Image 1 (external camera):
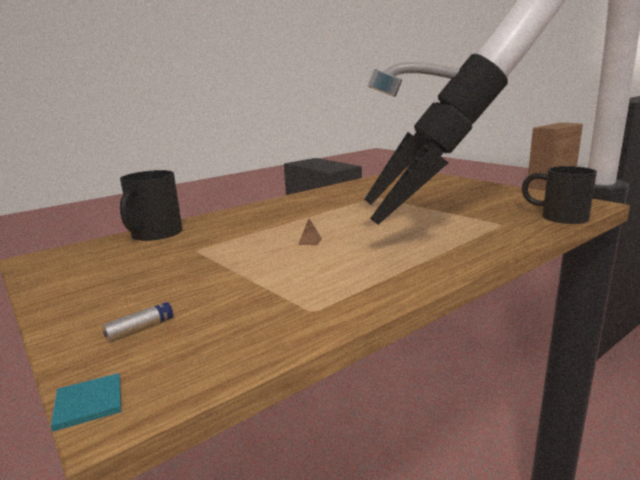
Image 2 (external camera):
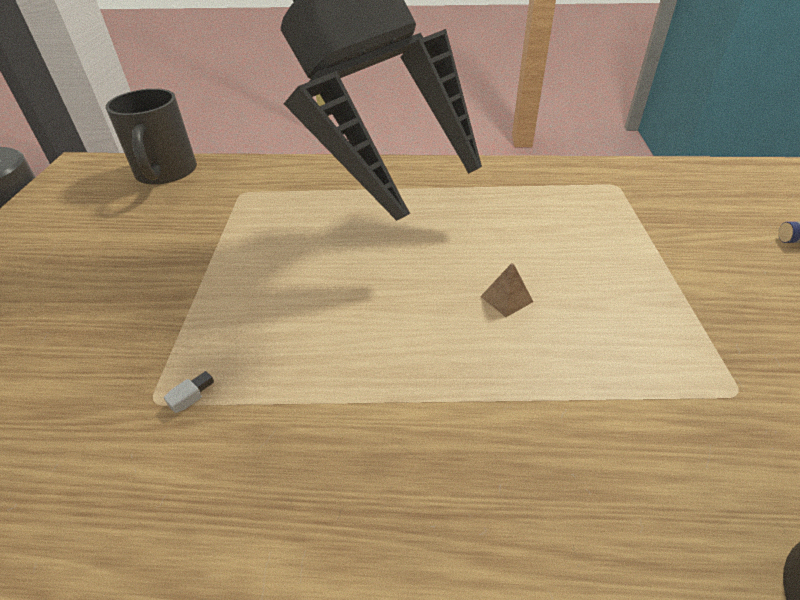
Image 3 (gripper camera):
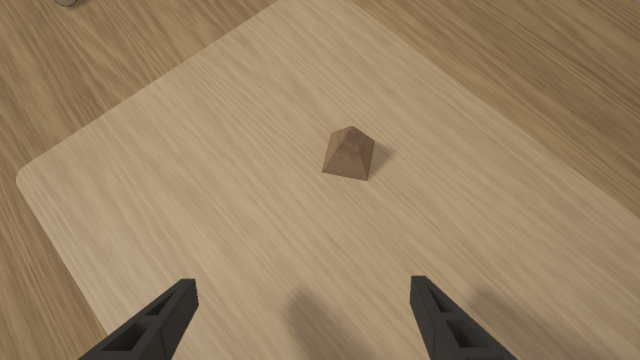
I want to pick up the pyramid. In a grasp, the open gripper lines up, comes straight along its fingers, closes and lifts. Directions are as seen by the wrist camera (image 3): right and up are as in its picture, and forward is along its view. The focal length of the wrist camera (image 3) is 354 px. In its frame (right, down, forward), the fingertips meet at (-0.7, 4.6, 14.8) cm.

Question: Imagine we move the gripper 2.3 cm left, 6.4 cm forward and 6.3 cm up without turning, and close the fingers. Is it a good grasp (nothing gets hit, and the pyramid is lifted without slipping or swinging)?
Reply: No.

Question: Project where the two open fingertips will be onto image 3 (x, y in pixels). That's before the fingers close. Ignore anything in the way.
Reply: (196, 152) and (344, 149)

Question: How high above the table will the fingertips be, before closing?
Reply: 1.6 cm
